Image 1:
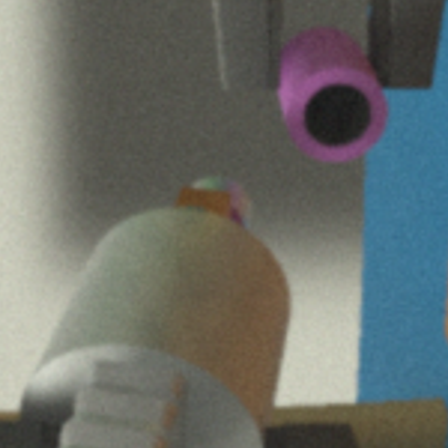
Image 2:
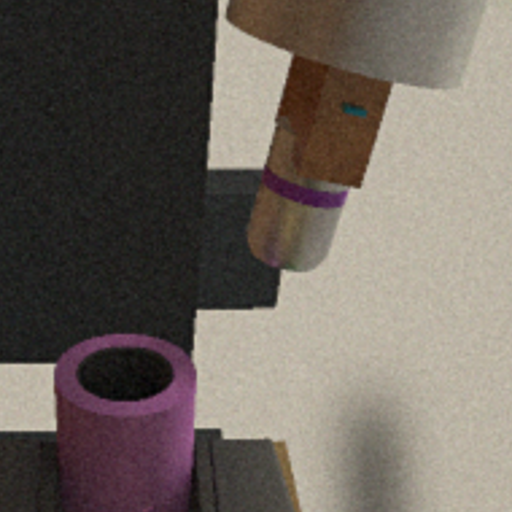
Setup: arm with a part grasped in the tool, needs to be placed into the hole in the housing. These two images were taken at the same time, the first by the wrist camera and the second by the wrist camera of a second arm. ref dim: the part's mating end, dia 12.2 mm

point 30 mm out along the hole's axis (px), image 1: [364, 189]
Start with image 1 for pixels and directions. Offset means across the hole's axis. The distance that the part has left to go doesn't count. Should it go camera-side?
Yes.
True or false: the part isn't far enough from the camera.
False
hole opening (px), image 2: [125, 372]
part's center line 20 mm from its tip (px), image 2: [322, 124]
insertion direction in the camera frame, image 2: [0.00, 0.90, 0.43]
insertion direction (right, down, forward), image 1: [0.00, -0.46, 0.89]
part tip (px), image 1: [219, 201]
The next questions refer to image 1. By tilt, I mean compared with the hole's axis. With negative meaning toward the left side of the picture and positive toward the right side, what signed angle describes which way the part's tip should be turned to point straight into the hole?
-12°
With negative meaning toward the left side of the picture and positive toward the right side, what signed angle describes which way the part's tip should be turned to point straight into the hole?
-12°
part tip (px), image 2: [283, 254]
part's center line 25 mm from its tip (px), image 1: [194, 276]
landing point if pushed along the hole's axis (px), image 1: [217, 171]
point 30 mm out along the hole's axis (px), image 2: [125, 168]
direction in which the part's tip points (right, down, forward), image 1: [0.20, -0.47, 0.86]
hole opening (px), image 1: [337, 115]
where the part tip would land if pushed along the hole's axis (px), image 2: [277, 325]
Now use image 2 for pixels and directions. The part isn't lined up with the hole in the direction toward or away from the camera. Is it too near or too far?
Too far
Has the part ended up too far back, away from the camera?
Yes
